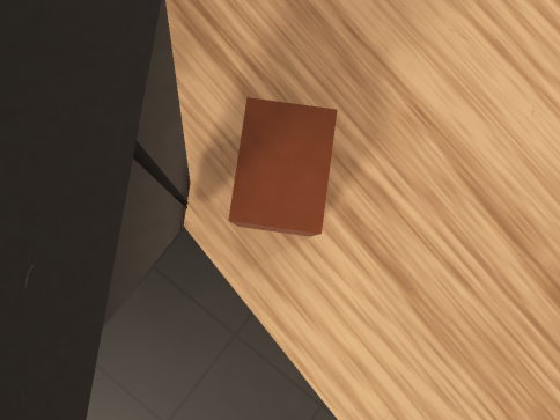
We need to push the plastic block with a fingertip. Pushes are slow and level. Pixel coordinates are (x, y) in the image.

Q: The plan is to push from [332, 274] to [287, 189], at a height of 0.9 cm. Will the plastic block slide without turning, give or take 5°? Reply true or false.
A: true
